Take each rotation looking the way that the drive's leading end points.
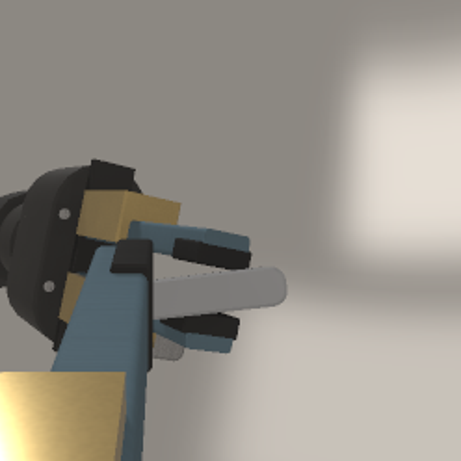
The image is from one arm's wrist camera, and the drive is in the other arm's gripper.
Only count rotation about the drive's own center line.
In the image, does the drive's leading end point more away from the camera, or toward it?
toward

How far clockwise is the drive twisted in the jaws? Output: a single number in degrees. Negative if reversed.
18

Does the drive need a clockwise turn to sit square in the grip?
no
